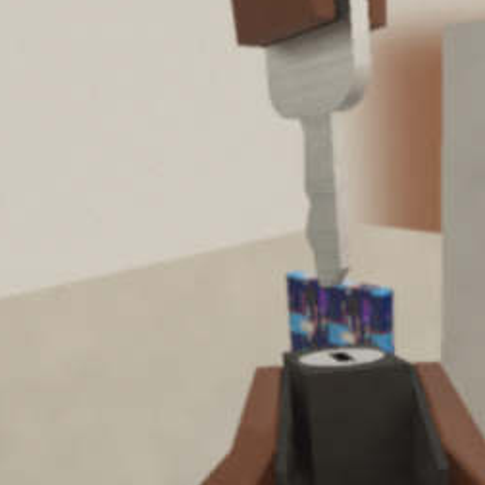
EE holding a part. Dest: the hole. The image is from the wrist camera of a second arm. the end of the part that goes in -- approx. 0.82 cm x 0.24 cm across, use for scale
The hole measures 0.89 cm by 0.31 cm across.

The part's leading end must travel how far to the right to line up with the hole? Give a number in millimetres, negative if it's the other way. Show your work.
Tip at (330, 285), hole at (341, 357)
Gap along the axis ≈ 12.0 mm
Pushed straight in, it lands at (335, 356)
Its miss has a component of 6.2 px to the left
Scale that way ≈ 5.95 px/mm
Offset = 6.2 / 5.95 = 1.0 mm
Final answer: 1.0

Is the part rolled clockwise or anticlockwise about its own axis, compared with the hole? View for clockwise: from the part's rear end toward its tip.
Anticlockwise

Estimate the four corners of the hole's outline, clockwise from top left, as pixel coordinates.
(326, 353), (344, 352), (357, 360), (339, 362)

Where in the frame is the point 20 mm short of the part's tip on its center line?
(322, 162)

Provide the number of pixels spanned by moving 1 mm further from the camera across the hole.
1.1

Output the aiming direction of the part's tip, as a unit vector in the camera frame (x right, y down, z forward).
[0.07, 0.98, 0.17]

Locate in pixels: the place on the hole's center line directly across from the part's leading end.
(336, 285)

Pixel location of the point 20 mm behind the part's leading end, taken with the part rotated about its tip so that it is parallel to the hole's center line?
(321, 162)
